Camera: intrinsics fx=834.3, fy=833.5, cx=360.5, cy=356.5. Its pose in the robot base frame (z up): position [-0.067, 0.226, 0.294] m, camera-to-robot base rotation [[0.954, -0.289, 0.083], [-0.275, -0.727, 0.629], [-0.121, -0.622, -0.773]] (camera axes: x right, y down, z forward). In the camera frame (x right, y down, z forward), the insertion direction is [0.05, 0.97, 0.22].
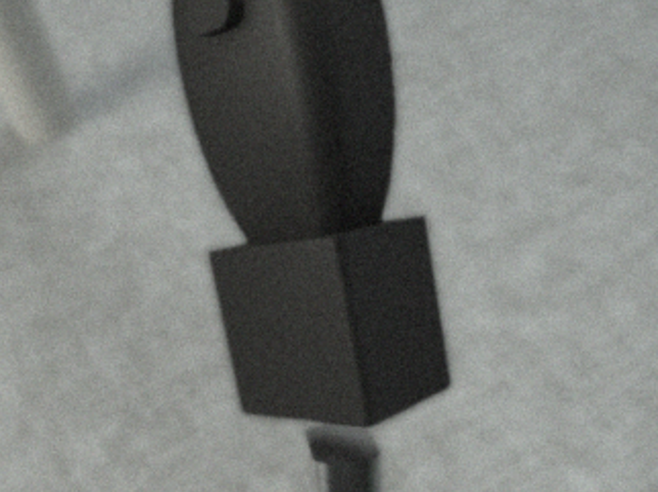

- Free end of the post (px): (341, 441)
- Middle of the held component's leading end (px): (344, 401)
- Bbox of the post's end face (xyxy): [302, 420, 385, 465]
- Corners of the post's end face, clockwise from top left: (302, 426), (363, 420), (385, 458), (315, 465)
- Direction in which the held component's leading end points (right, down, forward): [0.17, 0.96, 0.21]
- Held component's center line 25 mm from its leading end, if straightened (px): (323, 40)

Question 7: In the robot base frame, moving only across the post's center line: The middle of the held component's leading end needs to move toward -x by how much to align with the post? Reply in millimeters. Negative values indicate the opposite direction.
1

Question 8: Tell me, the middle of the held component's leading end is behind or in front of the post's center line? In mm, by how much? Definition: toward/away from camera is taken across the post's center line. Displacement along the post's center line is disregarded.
Behind, 2 mm

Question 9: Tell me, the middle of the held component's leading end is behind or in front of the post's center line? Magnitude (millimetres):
Behind, 2 mm

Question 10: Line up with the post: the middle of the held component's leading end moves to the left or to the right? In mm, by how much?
0 mm

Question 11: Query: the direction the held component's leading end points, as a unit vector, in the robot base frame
[-0.10, -0.62, -0.78]

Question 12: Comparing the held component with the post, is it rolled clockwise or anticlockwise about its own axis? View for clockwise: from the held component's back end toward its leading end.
Anticlockwise

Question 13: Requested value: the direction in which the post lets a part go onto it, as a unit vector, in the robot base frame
[-0.21, -0.59, -0.78]

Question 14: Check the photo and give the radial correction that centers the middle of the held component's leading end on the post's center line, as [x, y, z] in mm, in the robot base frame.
[-0.6, -1.2, 1.1]

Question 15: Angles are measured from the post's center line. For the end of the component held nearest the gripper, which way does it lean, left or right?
left
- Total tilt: 7 degrees
